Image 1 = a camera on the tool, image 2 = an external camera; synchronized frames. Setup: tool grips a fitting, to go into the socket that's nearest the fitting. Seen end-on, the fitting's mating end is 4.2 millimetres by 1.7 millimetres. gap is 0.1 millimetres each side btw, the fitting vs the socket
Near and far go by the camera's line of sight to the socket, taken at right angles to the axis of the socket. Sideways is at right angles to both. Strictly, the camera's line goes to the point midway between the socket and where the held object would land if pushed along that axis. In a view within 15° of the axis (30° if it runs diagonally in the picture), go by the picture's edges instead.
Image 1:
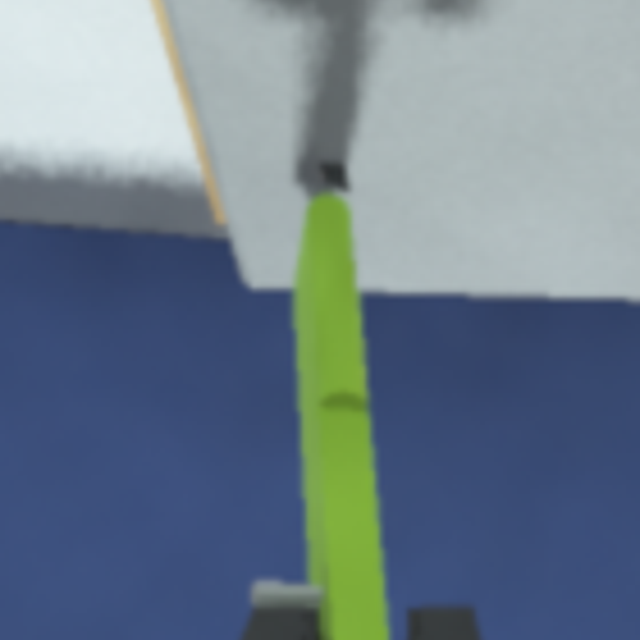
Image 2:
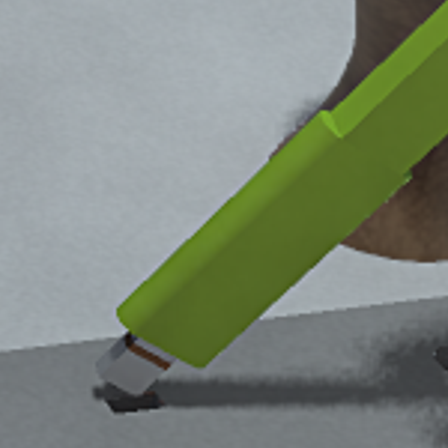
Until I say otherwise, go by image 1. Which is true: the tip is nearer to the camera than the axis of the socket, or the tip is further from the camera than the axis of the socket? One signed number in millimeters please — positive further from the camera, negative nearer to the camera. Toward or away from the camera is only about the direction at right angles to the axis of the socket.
1.7
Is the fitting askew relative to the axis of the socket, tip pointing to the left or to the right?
Left
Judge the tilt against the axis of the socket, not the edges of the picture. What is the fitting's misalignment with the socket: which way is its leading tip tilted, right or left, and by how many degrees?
Left, 5 degrees
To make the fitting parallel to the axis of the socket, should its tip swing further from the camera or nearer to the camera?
Nearer
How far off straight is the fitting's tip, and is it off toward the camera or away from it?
28°, away from the camera
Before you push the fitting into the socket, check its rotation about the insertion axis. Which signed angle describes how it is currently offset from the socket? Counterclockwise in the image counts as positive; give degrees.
-13°
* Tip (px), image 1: (318, 206)
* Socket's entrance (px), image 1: (334, 178)
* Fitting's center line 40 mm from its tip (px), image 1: (346, 596)
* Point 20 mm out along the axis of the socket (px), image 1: (316, 434)
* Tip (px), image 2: (115, 380)
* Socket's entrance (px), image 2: (134, 402)
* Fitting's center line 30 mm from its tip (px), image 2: (403, 109)
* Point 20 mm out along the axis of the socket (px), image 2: (205, 193)
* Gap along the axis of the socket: 1.5 mm
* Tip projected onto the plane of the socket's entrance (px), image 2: (110, 395)
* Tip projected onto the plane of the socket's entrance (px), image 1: (320, 188)
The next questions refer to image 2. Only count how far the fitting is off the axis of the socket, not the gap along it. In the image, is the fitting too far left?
Yes
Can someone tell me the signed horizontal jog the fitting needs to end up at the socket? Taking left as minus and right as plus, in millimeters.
+2.0 mm
